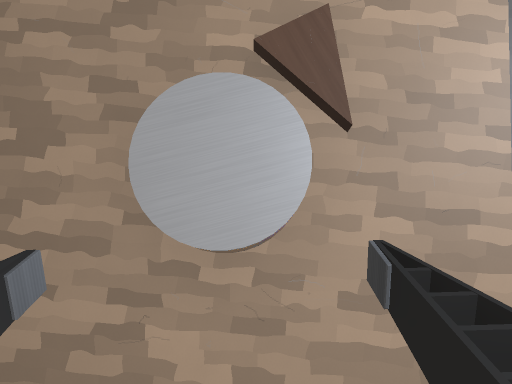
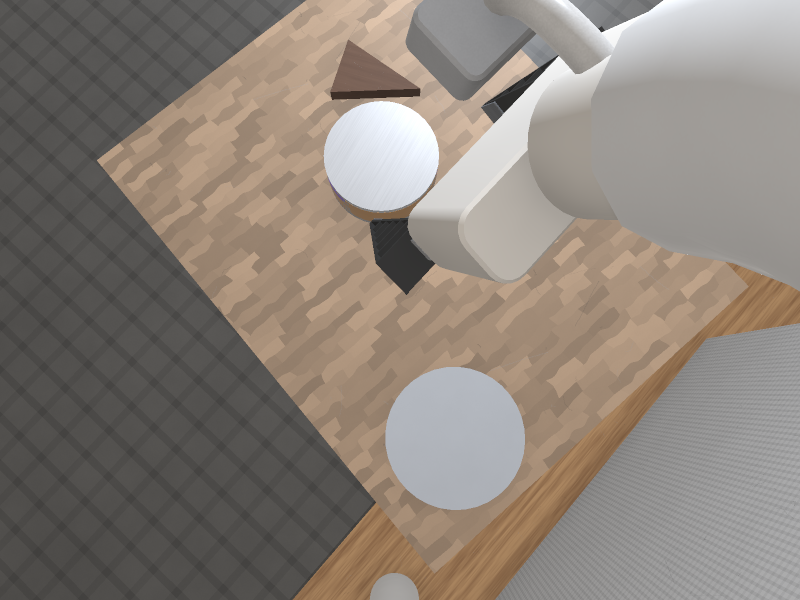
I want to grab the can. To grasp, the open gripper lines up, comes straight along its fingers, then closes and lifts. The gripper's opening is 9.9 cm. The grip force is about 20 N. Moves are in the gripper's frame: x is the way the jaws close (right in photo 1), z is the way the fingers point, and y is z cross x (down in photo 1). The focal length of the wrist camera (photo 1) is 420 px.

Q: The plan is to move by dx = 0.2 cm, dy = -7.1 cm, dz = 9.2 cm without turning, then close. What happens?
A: The fingers miss it, and close on air.
